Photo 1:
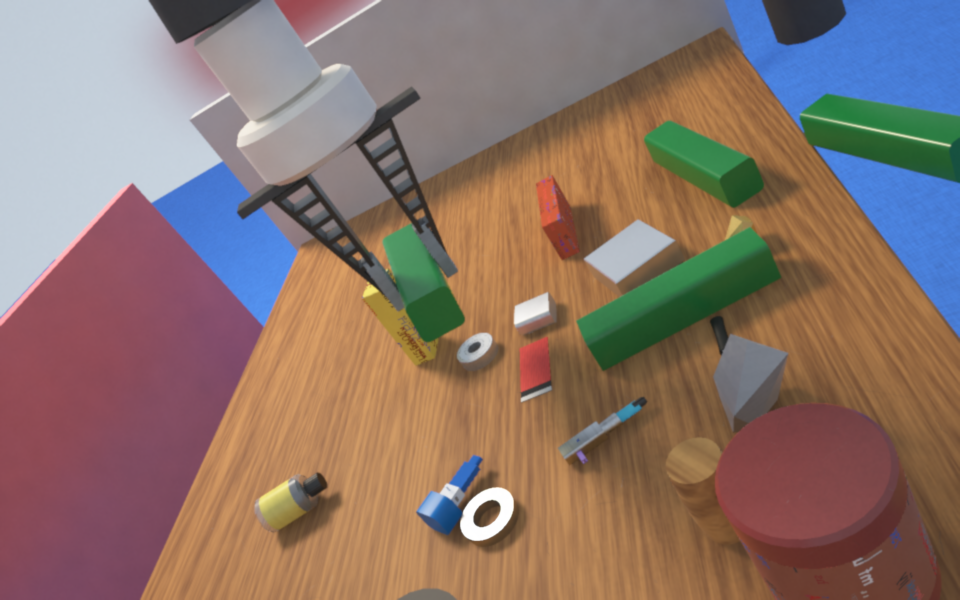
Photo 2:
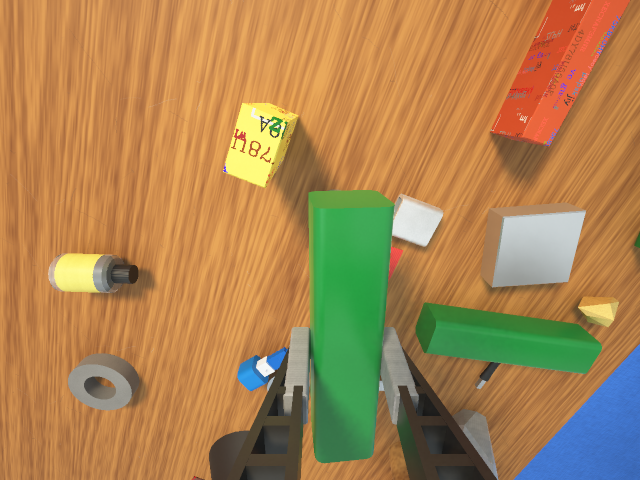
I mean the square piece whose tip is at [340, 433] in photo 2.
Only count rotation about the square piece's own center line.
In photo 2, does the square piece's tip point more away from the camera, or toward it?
Away
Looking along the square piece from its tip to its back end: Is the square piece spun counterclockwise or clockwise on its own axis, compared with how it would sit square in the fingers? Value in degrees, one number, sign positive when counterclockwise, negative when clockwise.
-6
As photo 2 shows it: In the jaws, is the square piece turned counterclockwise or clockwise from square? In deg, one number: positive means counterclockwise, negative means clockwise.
6
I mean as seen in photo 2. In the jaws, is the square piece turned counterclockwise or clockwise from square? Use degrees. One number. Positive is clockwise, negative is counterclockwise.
-6
